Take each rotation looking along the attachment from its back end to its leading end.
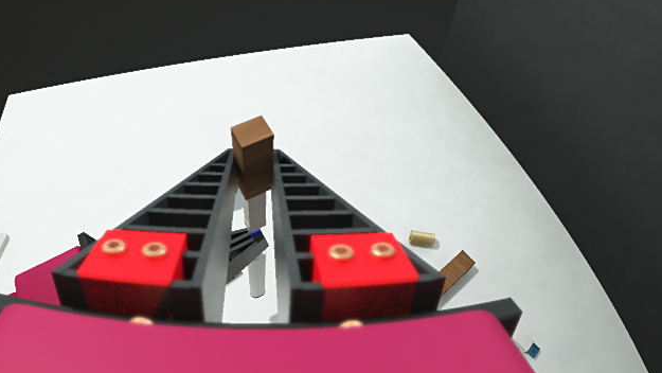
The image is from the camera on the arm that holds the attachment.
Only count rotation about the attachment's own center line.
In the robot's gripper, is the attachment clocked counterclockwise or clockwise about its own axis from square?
Counterclockwise
